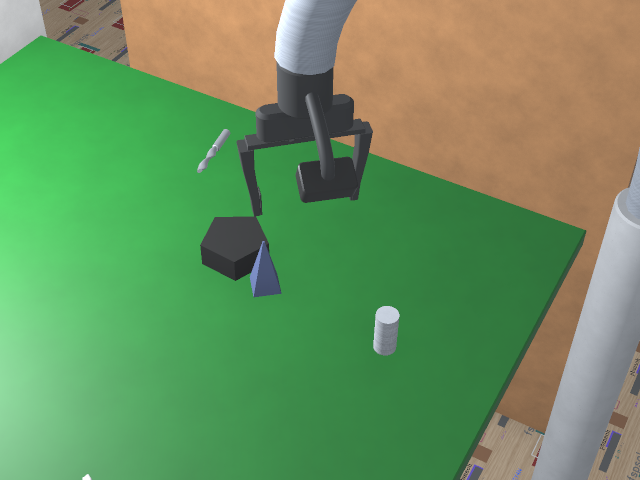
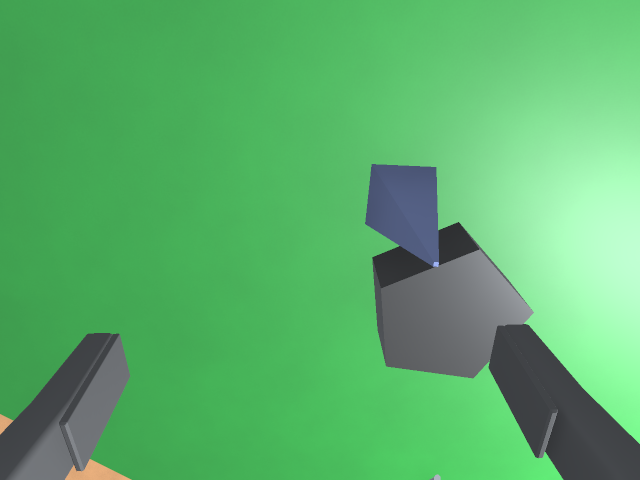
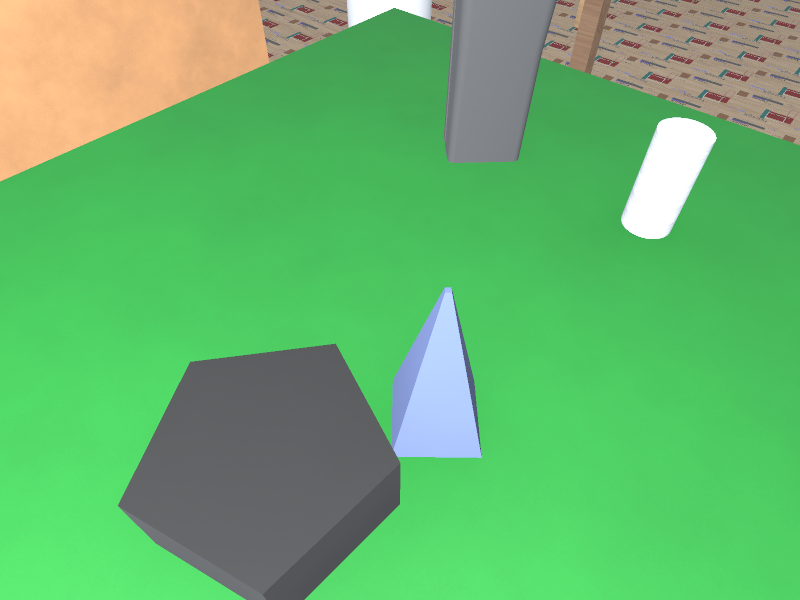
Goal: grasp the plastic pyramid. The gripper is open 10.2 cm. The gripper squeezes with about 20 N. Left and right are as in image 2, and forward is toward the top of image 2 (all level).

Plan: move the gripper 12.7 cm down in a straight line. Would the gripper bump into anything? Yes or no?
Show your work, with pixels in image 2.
Path of the gripper's tip: (310, 350) to (308, 192)
Height above the table: 12.6 cm to -0.1 cm
After 5.7 cm, a finger hits the plastic pyramid at (438, 254).
Answer: Yes
